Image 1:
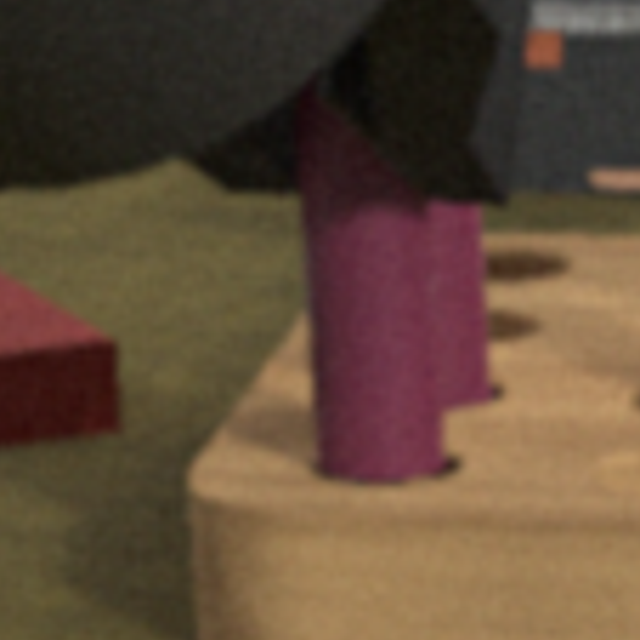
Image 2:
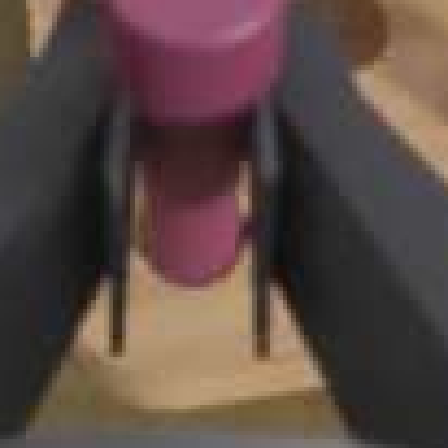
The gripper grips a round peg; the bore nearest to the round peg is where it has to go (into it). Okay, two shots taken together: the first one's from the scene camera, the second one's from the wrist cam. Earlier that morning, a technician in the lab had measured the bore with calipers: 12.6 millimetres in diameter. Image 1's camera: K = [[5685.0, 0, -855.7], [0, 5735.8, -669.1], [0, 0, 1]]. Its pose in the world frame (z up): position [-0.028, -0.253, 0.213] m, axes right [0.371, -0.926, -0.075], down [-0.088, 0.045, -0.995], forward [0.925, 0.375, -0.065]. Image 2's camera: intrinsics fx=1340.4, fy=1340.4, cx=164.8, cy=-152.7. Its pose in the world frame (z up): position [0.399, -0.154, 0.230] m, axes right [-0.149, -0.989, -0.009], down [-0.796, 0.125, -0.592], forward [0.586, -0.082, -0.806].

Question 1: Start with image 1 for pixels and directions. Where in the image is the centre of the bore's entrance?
[384, 463]

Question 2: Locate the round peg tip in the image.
[381, 464]

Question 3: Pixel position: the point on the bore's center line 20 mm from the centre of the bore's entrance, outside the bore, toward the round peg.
[370, 232]

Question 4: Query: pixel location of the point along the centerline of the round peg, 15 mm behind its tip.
[370, 290]

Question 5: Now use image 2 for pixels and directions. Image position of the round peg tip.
[190, 236]

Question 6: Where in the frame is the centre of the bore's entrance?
[191, 231]

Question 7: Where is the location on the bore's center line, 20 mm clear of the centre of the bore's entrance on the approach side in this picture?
[192, 162]

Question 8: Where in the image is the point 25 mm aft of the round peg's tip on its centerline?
[191, 147]

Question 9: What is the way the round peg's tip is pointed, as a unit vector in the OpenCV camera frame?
[0.01, 0.59, 0.81]

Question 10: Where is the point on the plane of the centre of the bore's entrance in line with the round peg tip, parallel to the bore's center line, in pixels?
[190, 236]

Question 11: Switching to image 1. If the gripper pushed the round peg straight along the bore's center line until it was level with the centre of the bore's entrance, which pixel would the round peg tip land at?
[381, 466]

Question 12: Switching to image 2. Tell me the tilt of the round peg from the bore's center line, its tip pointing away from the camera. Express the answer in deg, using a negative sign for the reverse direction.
0

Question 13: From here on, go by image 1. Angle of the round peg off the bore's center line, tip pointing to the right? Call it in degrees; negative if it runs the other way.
0
